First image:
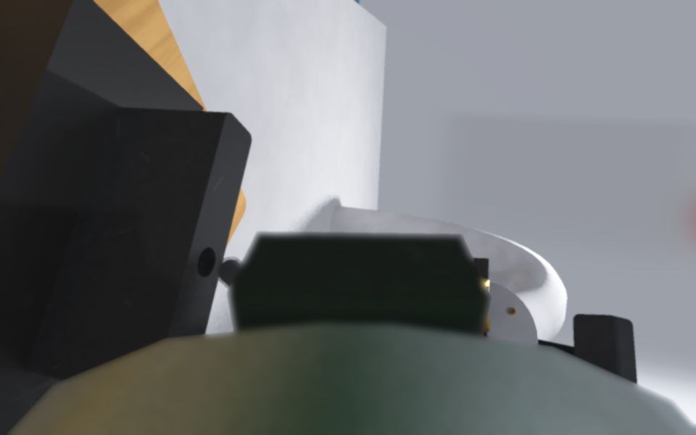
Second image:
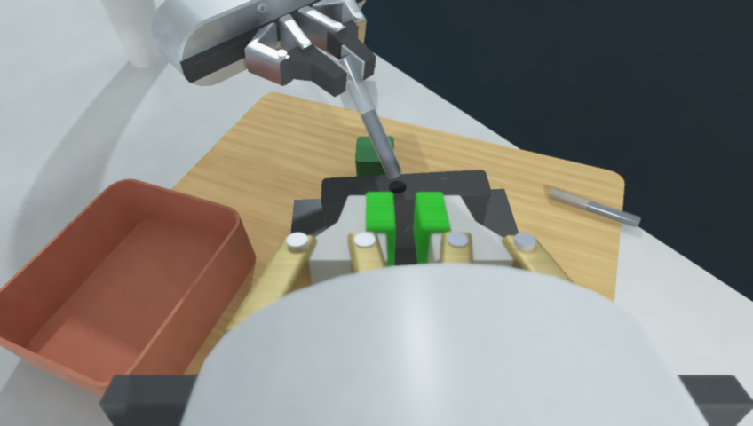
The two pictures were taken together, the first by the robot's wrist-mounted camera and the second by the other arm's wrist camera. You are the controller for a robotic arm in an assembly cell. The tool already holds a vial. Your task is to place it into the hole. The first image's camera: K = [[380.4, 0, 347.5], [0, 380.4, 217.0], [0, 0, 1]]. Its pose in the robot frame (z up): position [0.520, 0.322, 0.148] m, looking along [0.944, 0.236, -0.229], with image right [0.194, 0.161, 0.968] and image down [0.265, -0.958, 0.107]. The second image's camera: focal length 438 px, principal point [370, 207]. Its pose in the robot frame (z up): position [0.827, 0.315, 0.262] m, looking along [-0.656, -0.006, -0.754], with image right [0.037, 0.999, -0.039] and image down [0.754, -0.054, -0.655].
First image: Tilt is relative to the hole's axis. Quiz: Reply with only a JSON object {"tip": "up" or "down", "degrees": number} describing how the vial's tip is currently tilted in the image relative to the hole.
{"tip": "up", "degrees": 19}
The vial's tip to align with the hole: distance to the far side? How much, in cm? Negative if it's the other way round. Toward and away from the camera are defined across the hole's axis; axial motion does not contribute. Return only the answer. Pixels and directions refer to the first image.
0.13
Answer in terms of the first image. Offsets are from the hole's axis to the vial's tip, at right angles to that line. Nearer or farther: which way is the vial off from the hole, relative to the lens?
Nearer
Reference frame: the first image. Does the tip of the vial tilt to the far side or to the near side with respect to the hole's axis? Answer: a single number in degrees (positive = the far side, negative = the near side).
26
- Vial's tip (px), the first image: [227, 268]
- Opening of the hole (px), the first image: [206, 262]
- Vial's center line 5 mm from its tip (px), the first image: [234, 274]
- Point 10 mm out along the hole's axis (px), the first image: [231, 266]
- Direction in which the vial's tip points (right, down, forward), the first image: [-0.69, -0.33, 0.64]
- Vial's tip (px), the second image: [395, 175]
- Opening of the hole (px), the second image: [397, 187]
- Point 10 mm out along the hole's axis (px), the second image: [397, 175]
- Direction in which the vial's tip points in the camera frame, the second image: [0.41, 0.83, 0.39]
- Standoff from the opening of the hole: 0.92 cm
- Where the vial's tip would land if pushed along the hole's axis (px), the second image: [395, 185]
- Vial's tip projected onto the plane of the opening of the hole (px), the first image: [204, 264]
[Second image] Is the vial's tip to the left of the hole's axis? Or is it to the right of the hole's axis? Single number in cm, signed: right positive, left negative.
-0.12
